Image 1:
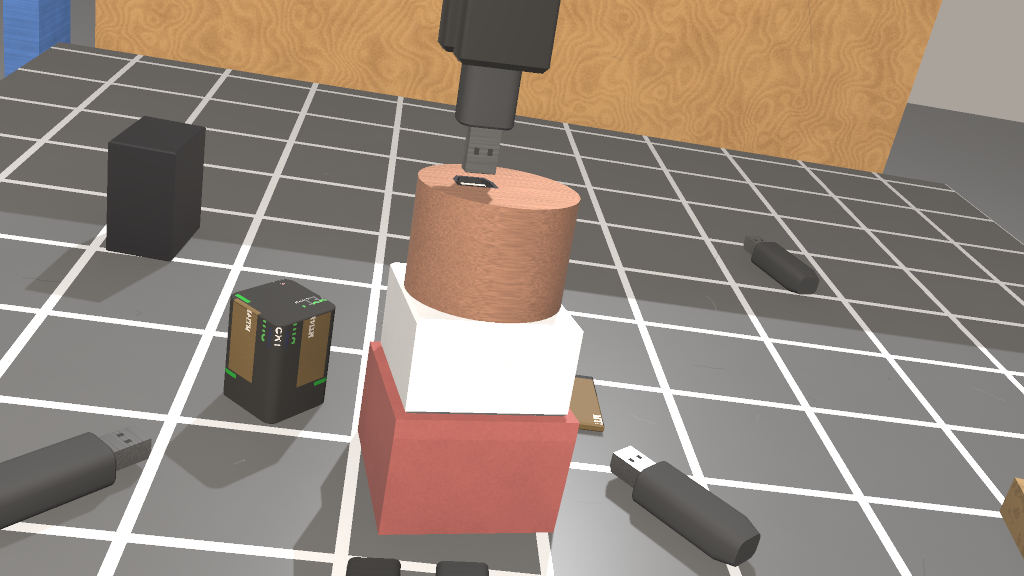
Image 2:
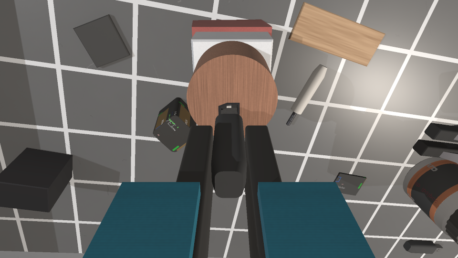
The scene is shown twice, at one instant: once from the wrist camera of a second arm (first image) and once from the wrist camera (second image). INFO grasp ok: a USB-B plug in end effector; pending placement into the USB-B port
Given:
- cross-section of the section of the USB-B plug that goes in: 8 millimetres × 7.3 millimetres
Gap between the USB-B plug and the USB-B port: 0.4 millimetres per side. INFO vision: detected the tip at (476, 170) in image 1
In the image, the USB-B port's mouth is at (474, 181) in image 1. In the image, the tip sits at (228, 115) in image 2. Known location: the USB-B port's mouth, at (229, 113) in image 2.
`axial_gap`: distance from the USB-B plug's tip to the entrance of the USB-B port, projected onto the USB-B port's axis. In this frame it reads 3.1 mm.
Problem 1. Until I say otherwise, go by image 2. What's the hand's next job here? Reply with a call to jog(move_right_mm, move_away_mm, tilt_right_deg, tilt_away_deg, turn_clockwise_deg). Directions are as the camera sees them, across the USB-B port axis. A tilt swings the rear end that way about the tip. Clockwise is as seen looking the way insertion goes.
jog(0.0, 0.3, 0, 0, 0)
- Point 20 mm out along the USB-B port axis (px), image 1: (485, 104)
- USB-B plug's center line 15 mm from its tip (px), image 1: (485, 112)
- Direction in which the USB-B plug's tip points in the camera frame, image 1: [-0.15, 0.93, 0.33]
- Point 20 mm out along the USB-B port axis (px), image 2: (228, 134)
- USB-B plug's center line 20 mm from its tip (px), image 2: (228, 137)
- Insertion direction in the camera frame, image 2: [0.01, -0.49, 0.87]
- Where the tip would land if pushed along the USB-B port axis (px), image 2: (229, 112)
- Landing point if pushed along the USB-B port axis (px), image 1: (475, 181)
